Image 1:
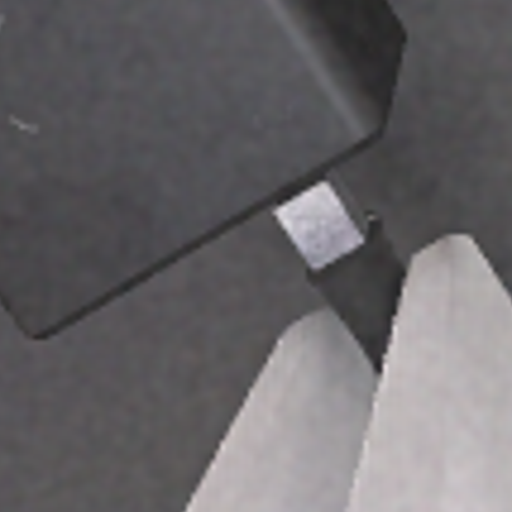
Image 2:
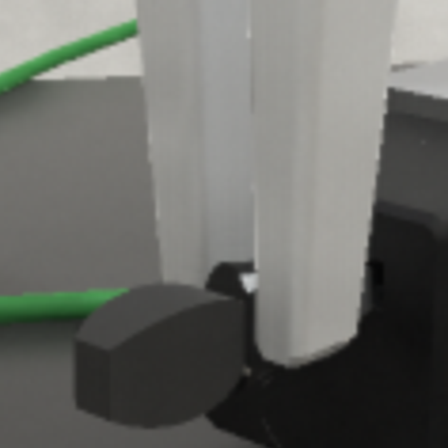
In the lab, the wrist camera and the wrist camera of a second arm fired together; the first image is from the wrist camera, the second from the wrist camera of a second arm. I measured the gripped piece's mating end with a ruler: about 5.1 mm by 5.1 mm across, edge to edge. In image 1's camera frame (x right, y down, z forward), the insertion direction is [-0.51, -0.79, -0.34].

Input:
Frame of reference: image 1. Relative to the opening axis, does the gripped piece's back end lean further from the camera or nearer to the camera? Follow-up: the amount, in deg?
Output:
0.0 deg

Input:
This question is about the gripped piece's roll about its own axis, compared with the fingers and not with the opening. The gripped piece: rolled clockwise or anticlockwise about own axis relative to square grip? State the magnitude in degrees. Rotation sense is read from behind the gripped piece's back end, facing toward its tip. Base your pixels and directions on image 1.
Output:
0.0 deg

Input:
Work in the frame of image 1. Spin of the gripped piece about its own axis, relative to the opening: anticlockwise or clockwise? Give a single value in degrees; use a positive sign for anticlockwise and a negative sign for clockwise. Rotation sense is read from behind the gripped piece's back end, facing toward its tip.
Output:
0.0

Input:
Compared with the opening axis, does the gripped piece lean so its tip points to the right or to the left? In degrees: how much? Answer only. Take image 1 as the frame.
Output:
0.0 deg

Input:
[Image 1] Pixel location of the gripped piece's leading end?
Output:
(302, 186)

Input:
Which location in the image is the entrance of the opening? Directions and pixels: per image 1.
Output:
(291, 169)

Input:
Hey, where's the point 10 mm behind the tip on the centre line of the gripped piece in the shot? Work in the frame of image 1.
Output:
(366, 282)

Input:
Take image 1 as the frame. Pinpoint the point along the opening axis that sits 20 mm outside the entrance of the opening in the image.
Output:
(417, 359)

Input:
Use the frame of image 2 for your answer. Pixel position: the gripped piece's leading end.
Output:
(353, 284)

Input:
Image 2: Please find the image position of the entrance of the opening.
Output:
(363, 280)

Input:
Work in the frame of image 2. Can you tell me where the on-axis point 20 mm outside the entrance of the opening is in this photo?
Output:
(240, 325)

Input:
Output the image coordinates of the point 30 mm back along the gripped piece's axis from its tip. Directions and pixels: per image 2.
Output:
(160, 354)

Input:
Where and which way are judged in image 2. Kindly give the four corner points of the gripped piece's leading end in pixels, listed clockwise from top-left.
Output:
(335, 257), (371, 267), (370, 311), (334, 300)

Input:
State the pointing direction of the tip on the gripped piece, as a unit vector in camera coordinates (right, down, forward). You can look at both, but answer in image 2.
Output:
[0.72, -0.21, 0.66]

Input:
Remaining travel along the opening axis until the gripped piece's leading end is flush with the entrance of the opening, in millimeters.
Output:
1.7 mm

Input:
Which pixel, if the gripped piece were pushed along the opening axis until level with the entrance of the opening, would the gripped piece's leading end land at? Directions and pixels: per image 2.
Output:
(363, 280)

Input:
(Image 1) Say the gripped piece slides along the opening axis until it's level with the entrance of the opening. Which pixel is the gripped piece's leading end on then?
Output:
(291, 169)
